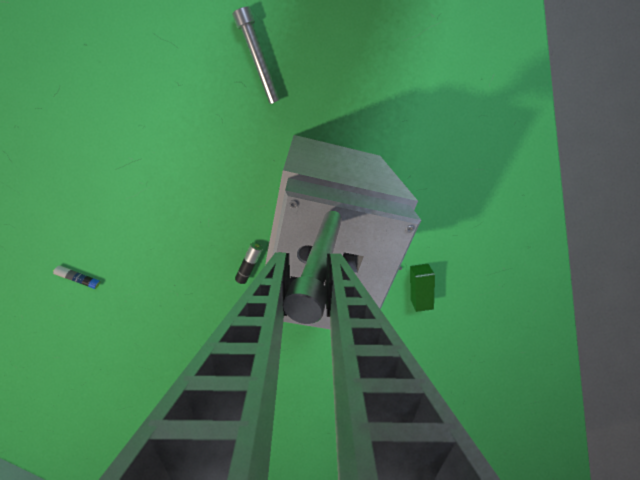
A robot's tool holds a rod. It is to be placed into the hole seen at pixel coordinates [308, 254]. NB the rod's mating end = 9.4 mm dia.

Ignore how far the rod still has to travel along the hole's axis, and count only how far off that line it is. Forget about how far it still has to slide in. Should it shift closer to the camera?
No

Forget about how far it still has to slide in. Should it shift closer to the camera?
No

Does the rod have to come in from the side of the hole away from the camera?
No

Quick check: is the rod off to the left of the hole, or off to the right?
It's off to the right.

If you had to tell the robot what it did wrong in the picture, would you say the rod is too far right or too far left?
I'd say it's too far right.

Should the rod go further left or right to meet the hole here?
left

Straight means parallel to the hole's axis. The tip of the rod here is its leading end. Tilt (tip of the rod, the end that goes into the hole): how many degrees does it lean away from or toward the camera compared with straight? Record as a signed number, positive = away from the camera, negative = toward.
-3°

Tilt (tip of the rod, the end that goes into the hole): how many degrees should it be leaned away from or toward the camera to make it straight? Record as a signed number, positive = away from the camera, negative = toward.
3°

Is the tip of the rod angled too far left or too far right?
Too far right
